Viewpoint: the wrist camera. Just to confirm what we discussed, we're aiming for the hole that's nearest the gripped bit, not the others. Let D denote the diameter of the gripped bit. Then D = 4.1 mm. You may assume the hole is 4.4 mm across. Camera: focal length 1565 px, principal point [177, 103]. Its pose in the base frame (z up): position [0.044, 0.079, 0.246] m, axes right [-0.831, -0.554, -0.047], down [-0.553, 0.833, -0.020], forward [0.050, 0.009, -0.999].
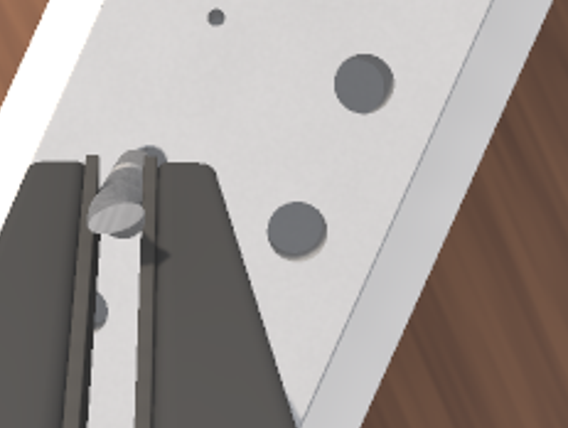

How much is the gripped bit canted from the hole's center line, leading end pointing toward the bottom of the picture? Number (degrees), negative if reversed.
-2

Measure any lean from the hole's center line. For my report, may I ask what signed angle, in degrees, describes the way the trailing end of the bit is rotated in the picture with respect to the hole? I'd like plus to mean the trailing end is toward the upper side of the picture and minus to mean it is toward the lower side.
-2°

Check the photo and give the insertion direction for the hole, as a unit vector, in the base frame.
[0.00, 0.00, -1.00]

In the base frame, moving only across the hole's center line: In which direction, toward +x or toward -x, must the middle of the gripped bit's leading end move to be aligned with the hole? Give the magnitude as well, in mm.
0.0 mm

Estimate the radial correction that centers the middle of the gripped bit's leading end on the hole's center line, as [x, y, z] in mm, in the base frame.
[0.0, 0.1, 0.0]

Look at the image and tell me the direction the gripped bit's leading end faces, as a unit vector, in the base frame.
[0.06, 0.00, -1.00]

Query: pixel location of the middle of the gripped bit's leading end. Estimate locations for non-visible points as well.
[135, 168]

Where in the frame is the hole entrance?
[149, 164]

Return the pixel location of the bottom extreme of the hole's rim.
[149, 182]

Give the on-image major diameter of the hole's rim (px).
35 px

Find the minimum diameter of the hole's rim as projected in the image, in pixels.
35 px

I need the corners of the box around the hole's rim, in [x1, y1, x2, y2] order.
[132, 147, 167, 182]

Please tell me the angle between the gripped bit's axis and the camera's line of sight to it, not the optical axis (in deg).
4°

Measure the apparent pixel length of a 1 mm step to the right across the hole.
8.1

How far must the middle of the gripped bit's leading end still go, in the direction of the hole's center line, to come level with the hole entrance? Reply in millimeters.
Hard to tell when looking along the axis: about 8 to 28 mm. A side view would settle it.

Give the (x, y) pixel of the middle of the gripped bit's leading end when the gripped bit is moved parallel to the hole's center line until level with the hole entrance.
[149, 164]

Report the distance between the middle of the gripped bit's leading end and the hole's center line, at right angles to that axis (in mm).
0.1 mm
